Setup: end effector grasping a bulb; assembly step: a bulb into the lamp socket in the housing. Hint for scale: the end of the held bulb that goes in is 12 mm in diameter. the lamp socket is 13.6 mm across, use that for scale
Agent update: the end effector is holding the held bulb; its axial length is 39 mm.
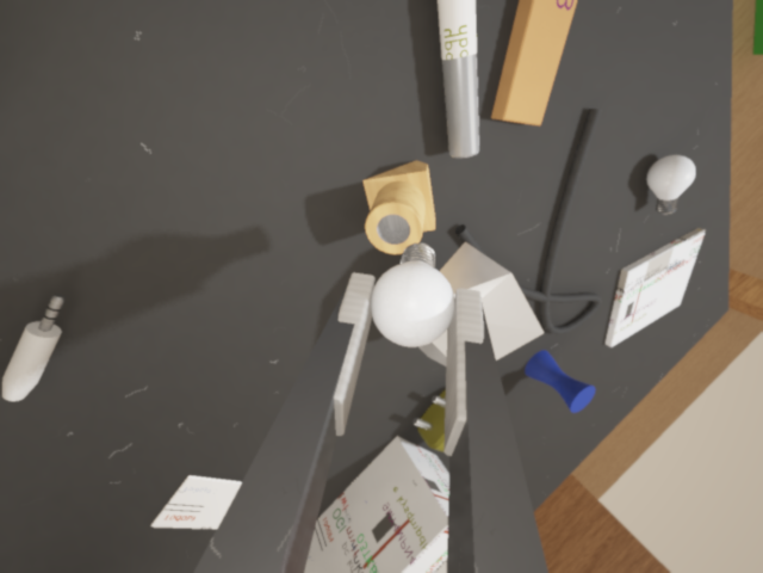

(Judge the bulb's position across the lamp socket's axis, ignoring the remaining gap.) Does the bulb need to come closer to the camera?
No.

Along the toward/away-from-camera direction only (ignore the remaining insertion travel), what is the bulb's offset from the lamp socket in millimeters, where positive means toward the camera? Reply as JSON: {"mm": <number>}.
{"mm": 1.5}
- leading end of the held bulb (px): (418, 256)
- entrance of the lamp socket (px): (393, 229)
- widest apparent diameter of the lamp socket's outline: 34 px
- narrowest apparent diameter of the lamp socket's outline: 30 px
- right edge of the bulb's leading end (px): (434, 259)
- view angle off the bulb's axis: 32.3 deg
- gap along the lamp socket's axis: 18.2 mm
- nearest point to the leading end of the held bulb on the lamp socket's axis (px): (387, 254)
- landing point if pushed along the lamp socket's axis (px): (422, 231)
